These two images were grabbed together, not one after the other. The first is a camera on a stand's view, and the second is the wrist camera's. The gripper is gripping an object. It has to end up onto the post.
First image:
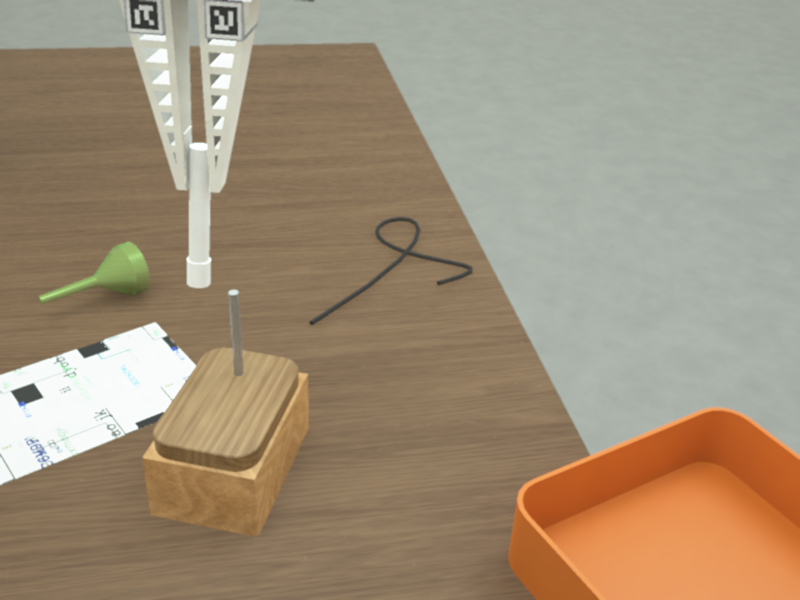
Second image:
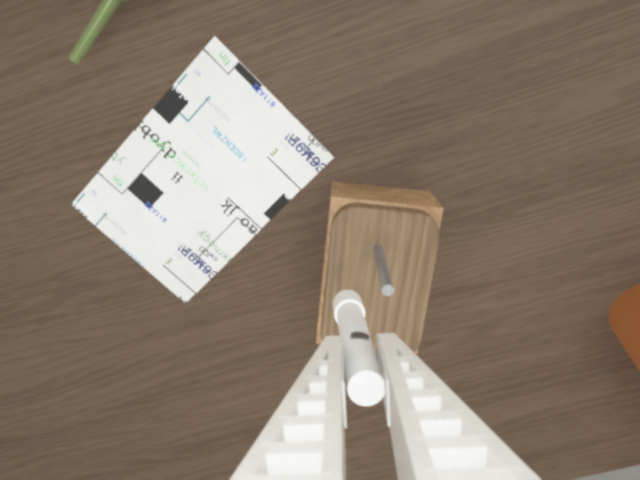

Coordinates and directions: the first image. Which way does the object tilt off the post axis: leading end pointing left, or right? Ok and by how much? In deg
left, 5°
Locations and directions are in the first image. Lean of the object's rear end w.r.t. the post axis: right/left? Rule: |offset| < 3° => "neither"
right
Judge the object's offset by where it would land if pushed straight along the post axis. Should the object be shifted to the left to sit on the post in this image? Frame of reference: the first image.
No
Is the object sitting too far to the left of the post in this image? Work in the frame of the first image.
Yes
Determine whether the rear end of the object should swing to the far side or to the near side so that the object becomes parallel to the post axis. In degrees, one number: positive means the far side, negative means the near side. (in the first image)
-6
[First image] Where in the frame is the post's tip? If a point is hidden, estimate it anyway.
[233, 292]
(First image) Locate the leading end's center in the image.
[198, 283]
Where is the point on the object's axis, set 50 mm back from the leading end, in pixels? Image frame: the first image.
[199, 191]
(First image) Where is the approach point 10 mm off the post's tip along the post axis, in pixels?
[232, 275]
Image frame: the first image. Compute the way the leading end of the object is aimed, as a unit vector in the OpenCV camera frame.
[-0.11, 0.89, 0.44]
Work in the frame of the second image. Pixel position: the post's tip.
[387, 290]
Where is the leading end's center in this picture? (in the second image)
[347, 303]
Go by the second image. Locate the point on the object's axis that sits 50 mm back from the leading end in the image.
[358, 353]
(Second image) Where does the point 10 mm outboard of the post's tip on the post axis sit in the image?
[390, 300]
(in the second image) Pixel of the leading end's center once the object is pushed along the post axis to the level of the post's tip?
[347, 297]
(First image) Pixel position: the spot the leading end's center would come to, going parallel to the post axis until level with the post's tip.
[199, 292]
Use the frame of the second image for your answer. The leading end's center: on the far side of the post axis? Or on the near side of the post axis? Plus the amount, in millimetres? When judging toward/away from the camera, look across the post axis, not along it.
far side, 0.9 mm
